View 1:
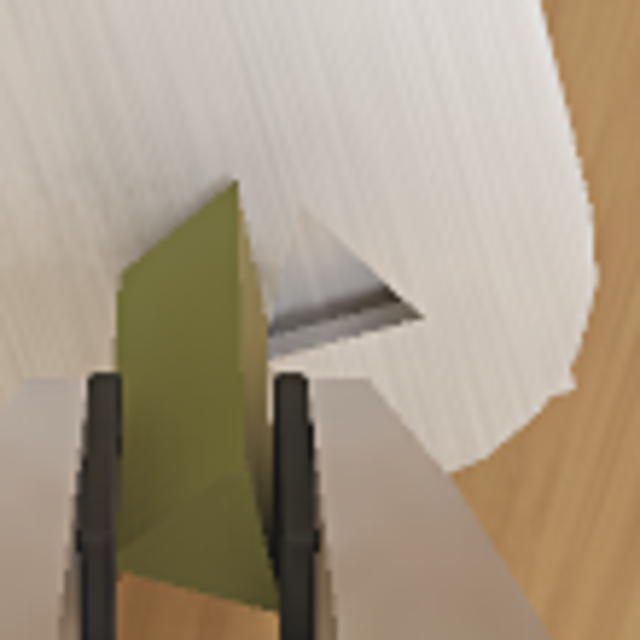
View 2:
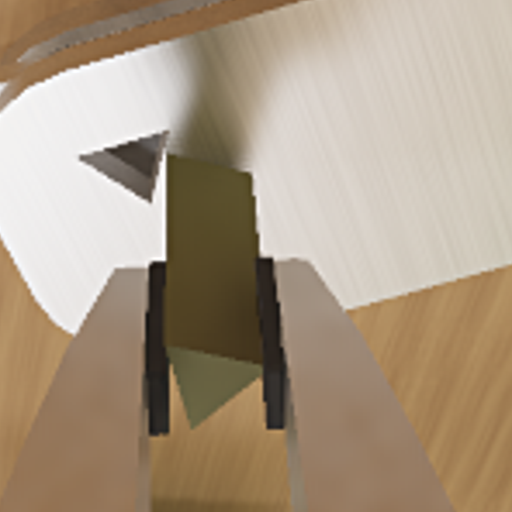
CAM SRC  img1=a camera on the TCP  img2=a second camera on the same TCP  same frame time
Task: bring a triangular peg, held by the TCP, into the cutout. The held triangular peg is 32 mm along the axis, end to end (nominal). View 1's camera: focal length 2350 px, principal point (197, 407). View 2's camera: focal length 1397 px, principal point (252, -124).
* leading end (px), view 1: (207, 257)
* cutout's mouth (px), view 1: (327, 295)
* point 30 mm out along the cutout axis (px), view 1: (347, 488)
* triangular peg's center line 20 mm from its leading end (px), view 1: (208, 425)
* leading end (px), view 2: (202, 184)
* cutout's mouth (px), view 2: (131, 164)
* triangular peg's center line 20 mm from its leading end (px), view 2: (206, 298)
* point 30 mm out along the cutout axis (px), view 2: (131, 385)
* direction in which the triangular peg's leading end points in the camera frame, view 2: [-0.05, -0.34, 0.94]
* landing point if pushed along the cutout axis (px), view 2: (202, 179)
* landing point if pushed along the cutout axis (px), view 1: (207, 253)

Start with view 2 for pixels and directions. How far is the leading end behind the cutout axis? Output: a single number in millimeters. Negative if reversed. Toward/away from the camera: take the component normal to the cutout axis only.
3

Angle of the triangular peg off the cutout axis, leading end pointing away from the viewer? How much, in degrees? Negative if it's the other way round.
9

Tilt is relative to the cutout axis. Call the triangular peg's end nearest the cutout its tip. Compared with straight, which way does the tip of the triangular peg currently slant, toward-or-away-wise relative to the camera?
Away from the camera

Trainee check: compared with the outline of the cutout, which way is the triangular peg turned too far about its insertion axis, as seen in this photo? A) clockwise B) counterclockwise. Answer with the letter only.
A

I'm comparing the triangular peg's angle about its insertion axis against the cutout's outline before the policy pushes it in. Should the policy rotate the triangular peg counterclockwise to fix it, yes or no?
Yes.

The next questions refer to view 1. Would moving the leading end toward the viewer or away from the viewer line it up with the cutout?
away

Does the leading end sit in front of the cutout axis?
yes

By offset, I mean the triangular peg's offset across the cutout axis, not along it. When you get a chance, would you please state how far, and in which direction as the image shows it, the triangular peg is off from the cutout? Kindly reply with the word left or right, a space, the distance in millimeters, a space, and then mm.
left 7 mm
